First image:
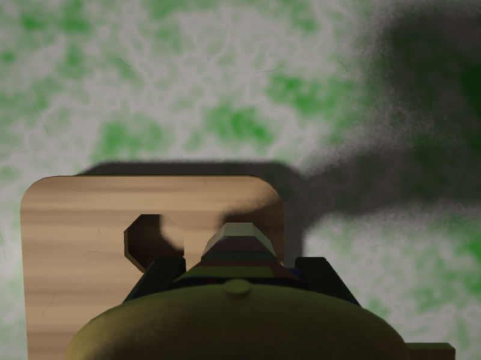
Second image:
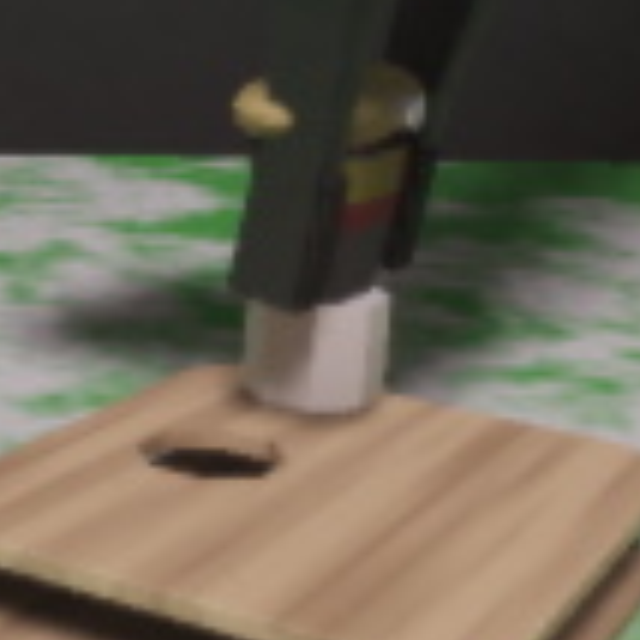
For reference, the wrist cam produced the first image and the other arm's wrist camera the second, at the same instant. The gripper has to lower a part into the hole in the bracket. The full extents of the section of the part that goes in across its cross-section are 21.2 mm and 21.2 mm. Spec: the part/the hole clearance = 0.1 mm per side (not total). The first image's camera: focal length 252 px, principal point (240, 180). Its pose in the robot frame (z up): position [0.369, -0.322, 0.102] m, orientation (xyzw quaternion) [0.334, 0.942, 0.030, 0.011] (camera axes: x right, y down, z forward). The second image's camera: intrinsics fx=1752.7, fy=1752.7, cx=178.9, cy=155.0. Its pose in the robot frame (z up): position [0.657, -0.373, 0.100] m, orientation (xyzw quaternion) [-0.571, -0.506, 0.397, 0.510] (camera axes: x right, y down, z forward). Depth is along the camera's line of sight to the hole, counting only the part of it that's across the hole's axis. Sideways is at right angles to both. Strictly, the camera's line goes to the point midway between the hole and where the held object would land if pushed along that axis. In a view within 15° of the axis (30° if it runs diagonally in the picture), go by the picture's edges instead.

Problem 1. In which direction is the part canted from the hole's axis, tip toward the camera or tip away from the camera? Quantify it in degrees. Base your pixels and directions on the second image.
0°
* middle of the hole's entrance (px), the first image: (154, 243)
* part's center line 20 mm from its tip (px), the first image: (238, 277)
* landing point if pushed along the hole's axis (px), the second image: (310, 407)
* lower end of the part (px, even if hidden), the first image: (239, 251)
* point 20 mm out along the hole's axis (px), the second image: (221, 323)
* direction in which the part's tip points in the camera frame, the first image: [0.00, -0.06, 1.00]
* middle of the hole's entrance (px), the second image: (212, 453)
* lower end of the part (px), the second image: (311, 392)
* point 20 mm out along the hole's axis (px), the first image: (129, 266)
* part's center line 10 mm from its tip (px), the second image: (316, 333)

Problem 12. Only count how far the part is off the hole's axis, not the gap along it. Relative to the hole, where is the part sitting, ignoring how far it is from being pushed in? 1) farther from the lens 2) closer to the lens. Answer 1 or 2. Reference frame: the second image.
1
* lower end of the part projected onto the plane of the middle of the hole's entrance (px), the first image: (239, 249)
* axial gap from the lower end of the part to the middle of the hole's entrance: 0.0025 m

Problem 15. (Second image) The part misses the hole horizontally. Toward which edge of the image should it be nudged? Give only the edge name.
left

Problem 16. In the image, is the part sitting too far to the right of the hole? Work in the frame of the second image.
Yes
